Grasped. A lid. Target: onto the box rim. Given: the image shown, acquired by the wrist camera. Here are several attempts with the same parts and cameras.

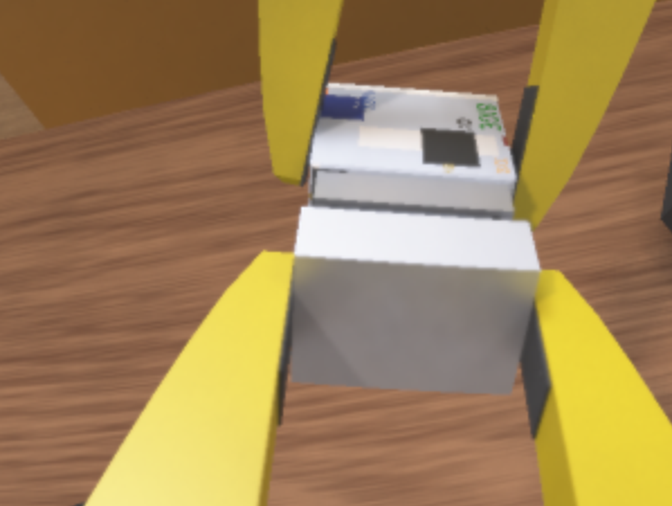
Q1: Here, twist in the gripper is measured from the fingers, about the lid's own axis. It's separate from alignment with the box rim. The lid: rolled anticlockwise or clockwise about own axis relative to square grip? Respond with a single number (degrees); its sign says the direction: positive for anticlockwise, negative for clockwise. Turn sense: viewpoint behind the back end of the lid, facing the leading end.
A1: 0
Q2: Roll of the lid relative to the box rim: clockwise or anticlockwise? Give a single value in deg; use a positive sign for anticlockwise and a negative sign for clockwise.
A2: 0
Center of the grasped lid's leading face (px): (408, 278)
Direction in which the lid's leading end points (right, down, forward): [0.02, -0.48, 0.88]
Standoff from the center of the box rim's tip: 6.6 mm

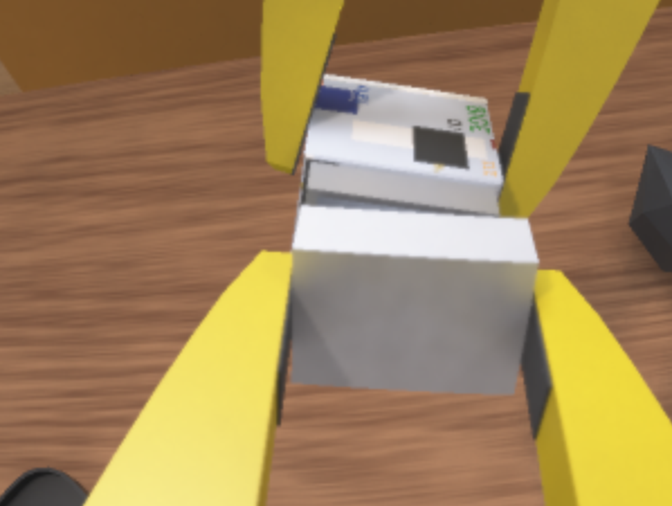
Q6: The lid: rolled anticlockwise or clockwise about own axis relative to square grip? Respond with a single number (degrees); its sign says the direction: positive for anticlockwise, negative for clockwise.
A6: 1
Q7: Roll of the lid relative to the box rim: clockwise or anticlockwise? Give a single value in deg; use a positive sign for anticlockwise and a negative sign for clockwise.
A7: 6
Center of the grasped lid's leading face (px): (409, 279)
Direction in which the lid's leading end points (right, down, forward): [0.03, -0.42, 0.91]
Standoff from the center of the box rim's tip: 11.9 mm

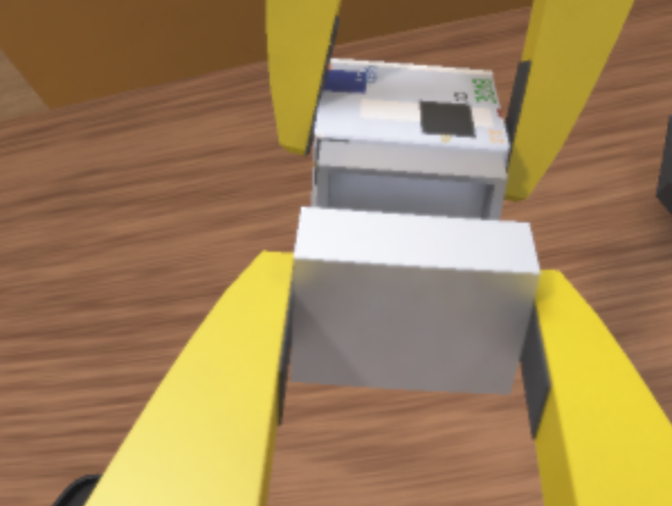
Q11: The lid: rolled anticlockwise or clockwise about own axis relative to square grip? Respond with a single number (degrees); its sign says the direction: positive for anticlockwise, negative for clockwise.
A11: 0
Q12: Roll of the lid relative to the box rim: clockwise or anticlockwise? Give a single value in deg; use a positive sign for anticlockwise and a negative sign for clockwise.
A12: 0
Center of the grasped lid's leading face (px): (408, 278)
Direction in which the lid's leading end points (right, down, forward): [0.02, -0.50, 0.86]
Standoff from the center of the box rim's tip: 19.8 mm
